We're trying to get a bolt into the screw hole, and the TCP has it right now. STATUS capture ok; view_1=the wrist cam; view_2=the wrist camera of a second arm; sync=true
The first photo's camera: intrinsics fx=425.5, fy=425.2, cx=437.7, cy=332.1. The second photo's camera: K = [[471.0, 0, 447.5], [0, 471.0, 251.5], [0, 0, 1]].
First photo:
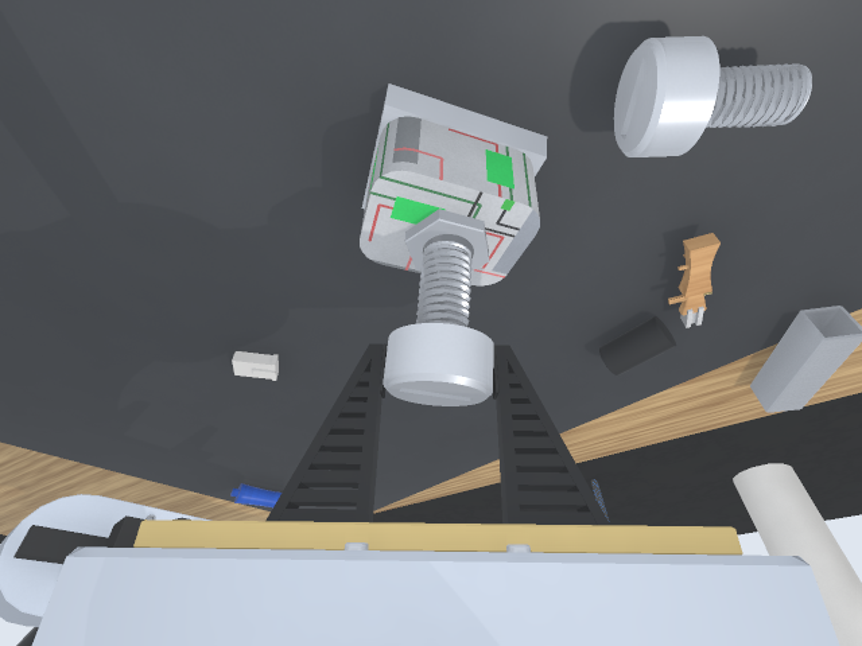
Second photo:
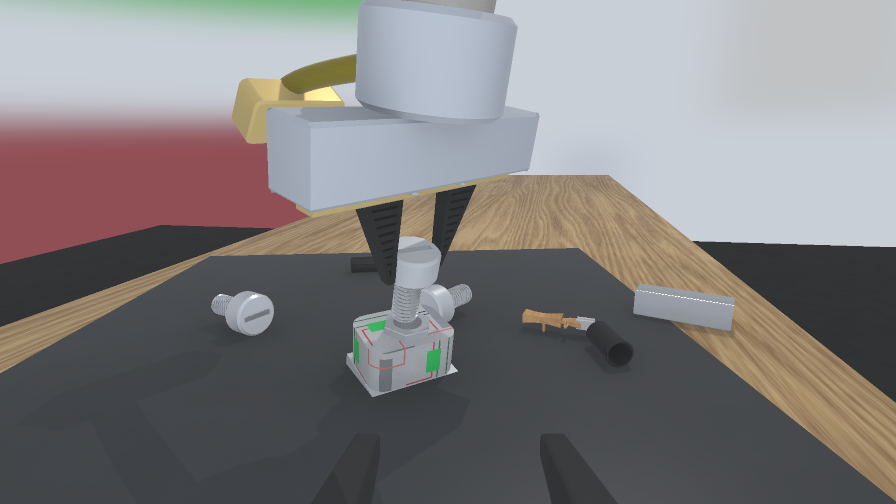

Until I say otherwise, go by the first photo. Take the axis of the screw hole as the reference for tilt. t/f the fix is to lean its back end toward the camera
true

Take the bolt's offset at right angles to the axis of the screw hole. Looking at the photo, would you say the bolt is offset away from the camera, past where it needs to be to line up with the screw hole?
No

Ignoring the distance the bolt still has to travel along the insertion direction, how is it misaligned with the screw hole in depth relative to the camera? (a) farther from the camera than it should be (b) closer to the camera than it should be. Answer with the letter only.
b

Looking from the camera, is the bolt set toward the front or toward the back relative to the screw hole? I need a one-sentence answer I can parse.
It is set toward the front.

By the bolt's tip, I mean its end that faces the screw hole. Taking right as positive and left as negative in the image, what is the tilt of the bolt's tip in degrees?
2°

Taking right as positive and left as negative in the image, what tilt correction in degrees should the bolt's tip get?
-2°
